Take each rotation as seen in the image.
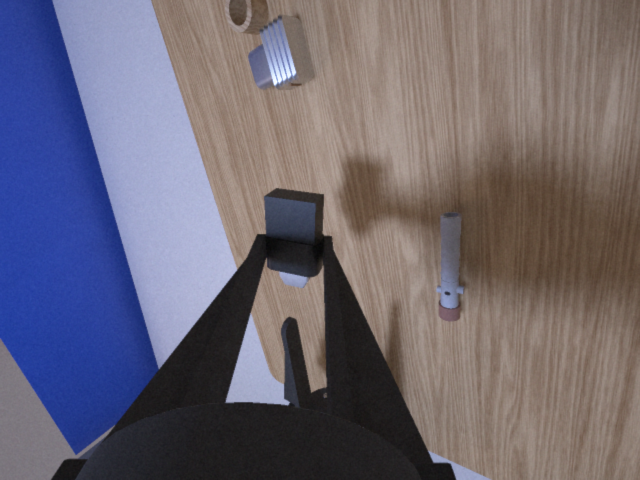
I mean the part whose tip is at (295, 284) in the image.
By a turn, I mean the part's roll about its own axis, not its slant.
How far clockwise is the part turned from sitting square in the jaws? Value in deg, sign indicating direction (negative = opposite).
18
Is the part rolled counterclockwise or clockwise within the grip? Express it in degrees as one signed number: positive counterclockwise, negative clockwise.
-18
